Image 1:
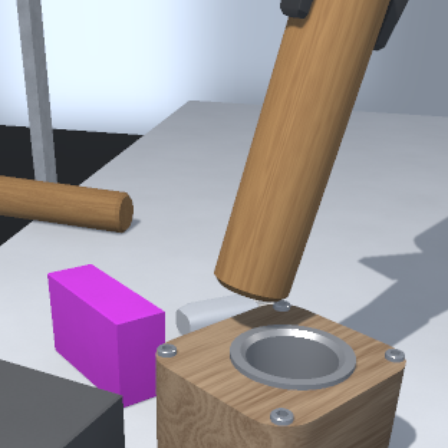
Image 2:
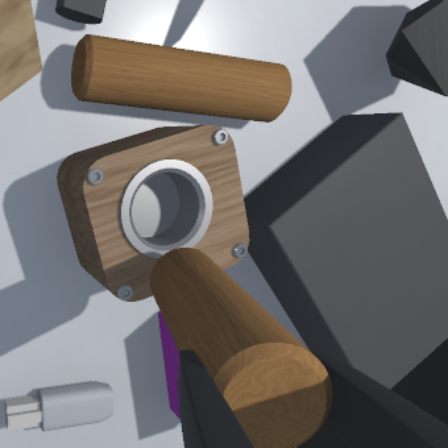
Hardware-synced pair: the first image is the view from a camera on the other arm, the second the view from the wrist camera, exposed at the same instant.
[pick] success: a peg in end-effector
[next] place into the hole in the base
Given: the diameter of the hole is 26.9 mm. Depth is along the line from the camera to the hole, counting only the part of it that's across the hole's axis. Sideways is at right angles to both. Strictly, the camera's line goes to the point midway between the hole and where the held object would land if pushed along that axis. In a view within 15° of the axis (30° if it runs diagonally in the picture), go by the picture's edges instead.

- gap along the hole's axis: 10.6 mm

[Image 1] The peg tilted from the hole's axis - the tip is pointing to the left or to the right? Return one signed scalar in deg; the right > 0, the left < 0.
-13

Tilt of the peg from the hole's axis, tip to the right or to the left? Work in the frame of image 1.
left
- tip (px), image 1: (249,289)
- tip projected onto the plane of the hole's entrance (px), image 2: (169,271)
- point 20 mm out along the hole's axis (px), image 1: (299,287)
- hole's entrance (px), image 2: (168,210)

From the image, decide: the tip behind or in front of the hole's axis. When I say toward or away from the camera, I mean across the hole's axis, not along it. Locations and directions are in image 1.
behind

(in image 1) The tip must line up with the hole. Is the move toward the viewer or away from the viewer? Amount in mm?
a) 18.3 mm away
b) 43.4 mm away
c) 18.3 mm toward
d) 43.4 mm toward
c
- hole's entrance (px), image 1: (292,352)
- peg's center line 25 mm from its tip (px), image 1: (275,208)

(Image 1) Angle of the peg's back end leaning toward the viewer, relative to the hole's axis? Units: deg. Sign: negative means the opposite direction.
-9

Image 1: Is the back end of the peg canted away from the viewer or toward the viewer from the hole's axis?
away
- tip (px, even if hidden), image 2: (182,278)
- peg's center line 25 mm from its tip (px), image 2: (198,301)
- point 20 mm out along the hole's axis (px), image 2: (195,218)
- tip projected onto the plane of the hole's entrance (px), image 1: (247,321)

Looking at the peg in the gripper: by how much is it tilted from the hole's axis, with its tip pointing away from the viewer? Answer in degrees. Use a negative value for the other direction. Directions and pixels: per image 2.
15

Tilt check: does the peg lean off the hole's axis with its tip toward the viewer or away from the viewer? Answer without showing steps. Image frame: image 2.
away
